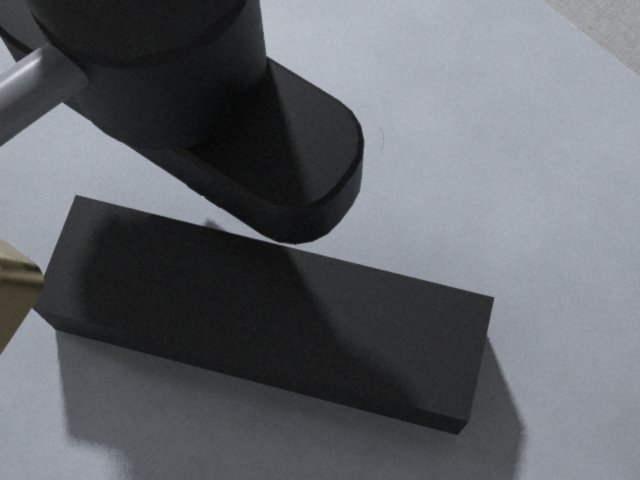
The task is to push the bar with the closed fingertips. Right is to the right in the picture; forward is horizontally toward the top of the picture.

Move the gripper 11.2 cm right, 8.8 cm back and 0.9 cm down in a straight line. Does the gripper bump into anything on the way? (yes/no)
yes
